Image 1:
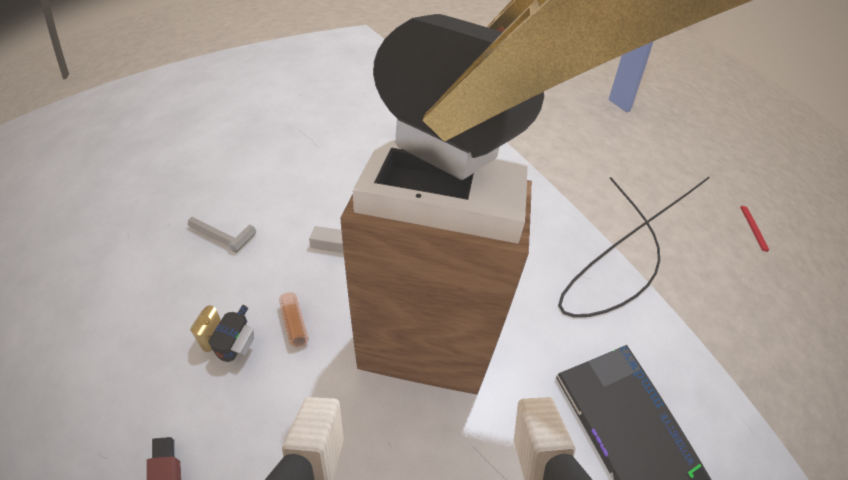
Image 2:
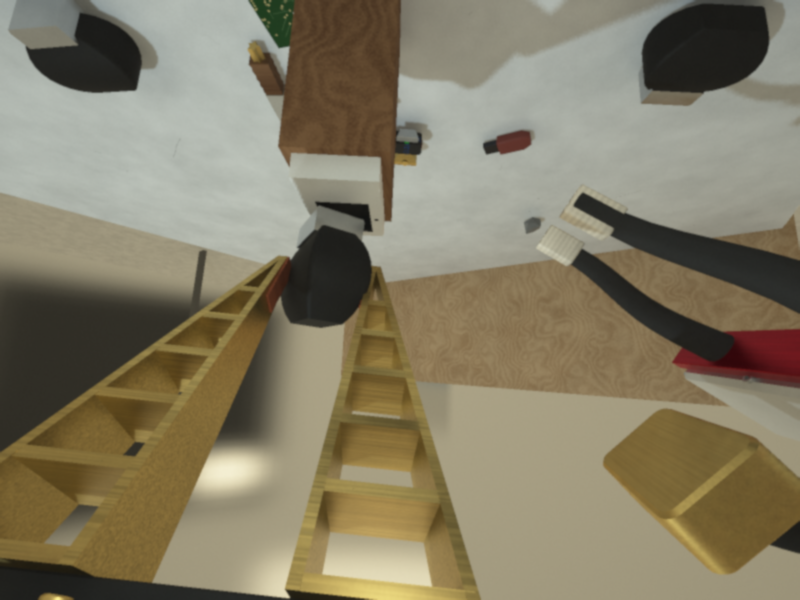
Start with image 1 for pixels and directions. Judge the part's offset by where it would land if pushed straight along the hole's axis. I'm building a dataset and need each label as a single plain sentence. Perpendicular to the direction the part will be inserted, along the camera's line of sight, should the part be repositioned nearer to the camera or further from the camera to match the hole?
It should be repositioned nearer to the camera.

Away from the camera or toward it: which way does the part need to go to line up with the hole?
toward

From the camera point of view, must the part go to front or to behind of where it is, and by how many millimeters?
To front, 6 mm

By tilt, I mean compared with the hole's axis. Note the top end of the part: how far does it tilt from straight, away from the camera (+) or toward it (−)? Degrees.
4°

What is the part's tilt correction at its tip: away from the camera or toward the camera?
The tip needs 4° away from the camera.

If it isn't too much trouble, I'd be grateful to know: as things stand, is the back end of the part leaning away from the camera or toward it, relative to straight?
Away

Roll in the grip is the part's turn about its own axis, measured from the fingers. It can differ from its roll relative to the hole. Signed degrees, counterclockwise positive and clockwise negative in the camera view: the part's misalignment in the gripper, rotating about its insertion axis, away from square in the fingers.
-29°

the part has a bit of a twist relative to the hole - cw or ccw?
cw

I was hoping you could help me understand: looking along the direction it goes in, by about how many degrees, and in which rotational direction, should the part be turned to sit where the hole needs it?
29° counterclockwise

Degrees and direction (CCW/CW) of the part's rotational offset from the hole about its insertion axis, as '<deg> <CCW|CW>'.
29 CW

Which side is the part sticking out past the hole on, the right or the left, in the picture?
right

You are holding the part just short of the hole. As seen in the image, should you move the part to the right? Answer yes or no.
No

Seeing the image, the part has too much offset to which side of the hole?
The right
